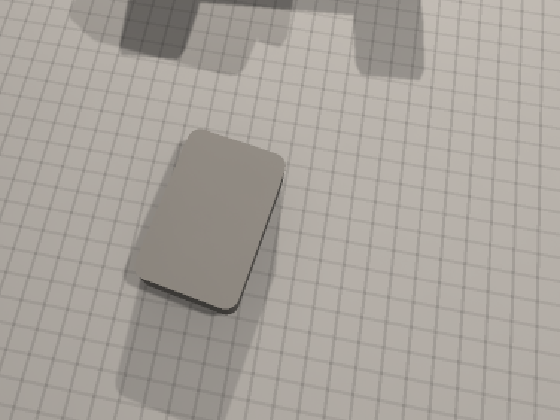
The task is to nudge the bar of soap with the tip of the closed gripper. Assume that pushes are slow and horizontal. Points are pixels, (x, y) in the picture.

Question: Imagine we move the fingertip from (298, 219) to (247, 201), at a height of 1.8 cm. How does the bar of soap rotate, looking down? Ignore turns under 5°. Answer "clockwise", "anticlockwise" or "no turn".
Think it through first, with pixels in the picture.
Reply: In the picture, it goes mostly left.
The center of mass is at (213, 220).
The push's line passes above the center of mass.
Pushing left, above the center of mass, turns it counterclockwise.
Answer: anticlockwise
